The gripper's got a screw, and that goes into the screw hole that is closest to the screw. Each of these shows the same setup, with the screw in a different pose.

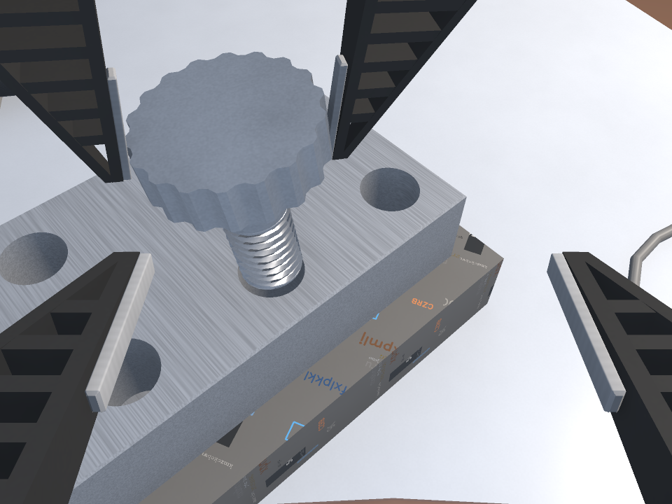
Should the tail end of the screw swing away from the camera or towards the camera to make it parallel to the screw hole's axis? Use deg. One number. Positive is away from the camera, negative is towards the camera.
+1

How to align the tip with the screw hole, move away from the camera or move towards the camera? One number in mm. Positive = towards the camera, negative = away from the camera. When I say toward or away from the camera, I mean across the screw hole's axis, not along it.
0

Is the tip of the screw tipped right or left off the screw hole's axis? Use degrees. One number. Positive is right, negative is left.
+8

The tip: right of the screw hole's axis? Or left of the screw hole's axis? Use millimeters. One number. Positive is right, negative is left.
0
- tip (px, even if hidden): (271, 264)
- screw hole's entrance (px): (271, 269)
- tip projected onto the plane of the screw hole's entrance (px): (272, 269)
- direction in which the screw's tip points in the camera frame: [0.10, 0.59, 0.80]

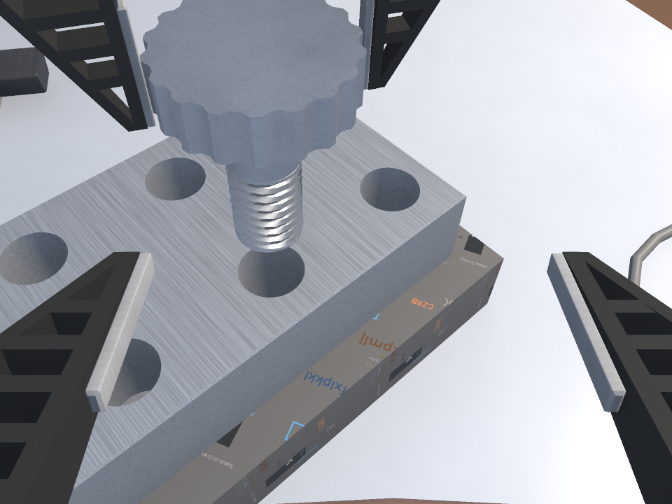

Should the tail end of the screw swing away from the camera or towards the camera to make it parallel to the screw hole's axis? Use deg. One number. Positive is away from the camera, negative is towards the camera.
0

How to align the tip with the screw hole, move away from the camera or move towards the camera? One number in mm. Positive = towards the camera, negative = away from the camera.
0

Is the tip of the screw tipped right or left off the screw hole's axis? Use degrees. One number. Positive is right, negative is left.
0

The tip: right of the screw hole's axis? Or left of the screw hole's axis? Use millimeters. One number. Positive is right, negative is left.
0
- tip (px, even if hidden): (269, 227)
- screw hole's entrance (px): (271, 269)
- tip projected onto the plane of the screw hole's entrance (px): (272, 269)
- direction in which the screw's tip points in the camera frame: [-0.03, 0.62, 0.78]

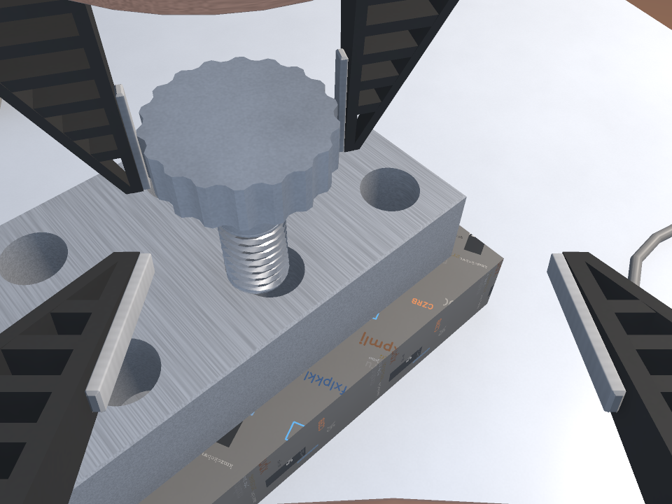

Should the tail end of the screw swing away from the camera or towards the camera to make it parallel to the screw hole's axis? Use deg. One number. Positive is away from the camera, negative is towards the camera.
0

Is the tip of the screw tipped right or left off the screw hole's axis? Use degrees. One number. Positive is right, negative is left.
0

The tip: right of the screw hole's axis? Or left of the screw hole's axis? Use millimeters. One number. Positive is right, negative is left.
-4
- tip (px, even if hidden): (257, 269)
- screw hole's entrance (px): (271, 269)
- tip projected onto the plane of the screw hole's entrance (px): (257, 269)
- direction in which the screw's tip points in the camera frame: [-0.02, 0.62, 0.78]

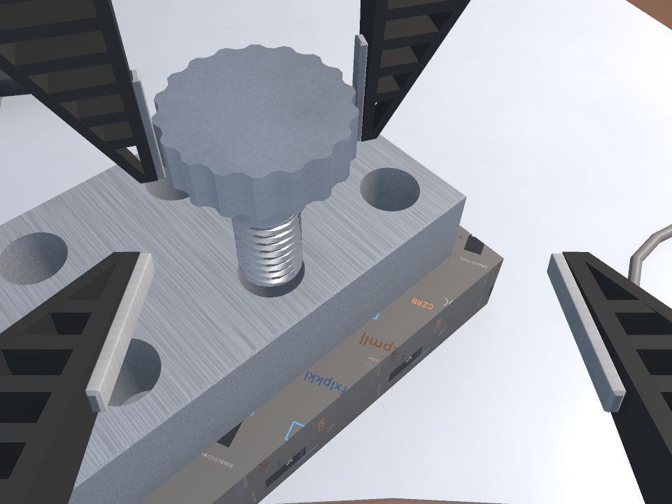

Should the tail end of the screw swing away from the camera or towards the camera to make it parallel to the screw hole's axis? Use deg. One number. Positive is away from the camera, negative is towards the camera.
0

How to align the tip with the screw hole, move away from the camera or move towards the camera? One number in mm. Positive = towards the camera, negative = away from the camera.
0

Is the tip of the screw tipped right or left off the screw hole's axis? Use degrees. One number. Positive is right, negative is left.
0

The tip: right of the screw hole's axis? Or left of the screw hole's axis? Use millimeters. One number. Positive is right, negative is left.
0
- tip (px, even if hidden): (270, 262)
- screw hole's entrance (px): (271, 269)
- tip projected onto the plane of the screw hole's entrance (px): (271, 269)
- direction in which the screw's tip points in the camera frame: [-0.02, 0.62, 0.78]

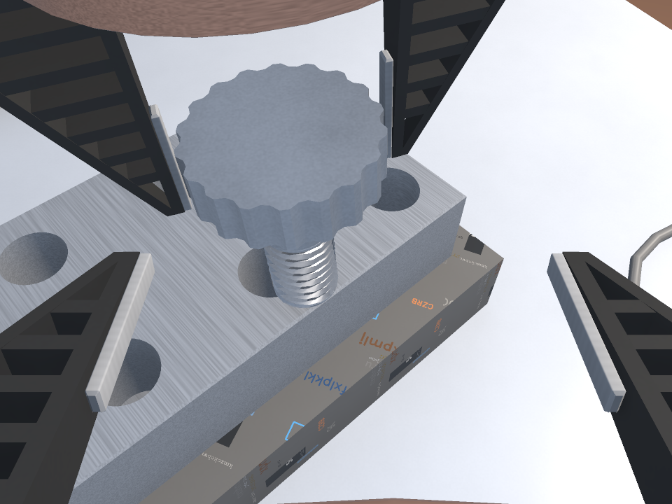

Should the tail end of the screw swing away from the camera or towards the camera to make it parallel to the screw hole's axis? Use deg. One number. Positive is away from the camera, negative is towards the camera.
+1

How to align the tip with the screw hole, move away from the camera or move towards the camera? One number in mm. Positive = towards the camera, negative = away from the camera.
-9

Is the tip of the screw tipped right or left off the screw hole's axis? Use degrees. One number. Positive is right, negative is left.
+5

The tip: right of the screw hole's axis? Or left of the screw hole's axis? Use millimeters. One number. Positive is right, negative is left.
+10
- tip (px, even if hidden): (305, 281)
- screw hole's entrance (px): (271, 269)
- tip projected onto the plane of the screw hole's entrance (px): (305, 290)
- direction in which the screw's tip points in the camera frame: [0.06, 0.60, 0.80]

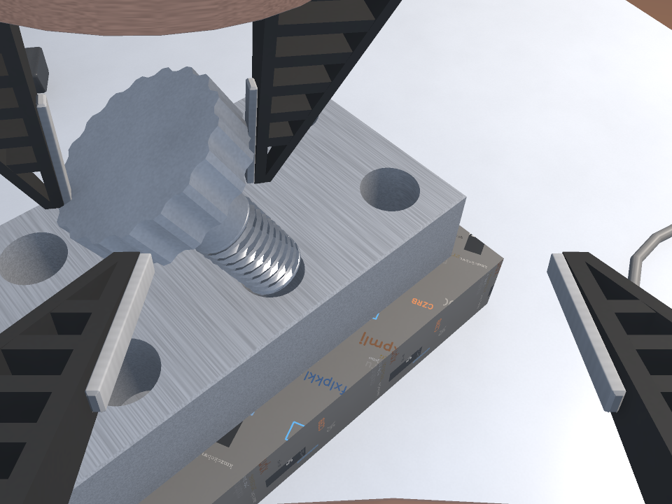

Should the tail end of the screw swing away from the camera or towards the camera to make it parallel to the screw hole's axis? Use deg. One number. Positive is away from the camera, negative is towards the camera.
+4

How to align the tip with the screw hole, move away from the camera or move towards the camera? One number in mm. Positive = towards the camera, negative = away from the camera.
-4

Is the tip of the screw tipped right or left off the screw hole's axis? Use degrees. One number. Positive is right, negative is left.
+29

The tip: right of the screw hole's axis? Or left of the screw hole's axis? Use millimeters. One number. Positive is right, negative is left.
+1
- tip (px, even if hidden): (273, 265)
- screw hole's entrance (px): (271, 269)
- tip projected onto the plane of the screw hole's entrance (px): (274, 280)
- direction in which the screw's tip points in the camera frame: [0.46, 0.45, 0.77]

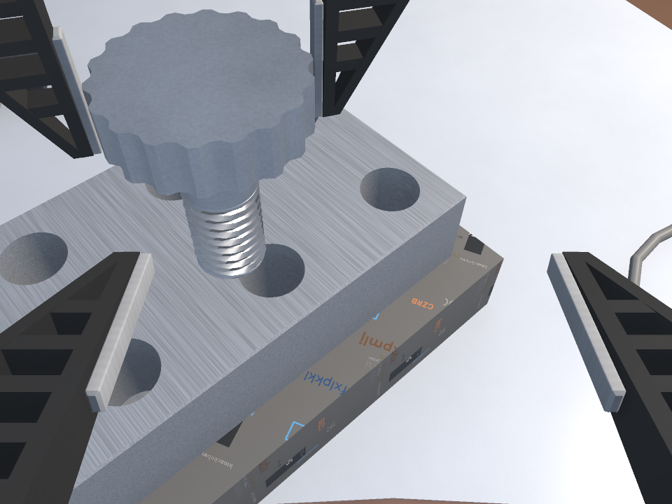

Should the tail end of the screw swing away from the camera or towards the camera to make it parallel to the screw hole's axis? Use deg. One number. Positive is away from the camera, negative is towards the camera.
-1

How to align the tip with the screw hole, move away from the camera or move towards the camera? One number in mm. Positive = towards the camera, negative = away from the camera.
-6

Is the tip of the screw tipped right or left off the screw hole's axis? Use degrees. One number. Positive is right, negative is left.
0

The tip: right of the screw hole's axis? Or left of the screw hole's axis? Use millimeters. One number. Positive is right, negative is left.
-11
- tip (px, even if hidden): (231, 252)
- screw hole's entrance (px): (271, 269)
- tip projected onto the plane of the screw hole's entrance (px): (237, 289)
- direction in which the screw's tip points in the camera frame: [-0.02, 0.63, 0.78]

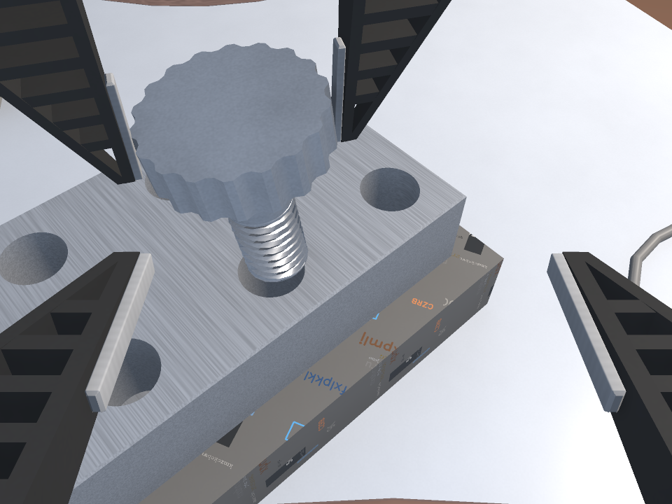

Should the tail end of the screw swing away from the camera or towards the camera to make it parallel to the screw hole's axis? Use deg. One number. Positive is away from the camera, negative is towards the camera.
+1

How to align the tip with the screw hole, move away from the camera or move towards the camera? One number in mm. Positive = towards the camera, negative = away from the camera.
+2

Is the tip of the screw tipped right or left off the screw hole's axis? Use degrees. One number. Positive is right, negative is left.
+8

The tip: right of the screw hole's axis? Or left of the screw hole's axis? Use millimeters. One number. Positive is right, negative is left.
+2
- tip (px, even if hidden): (277, 257)
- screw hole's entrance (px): (271, 269)
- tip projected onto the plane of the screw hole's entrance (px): (277, 264)
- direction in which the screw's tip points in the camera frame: [0.11, 0.59, 0.80]
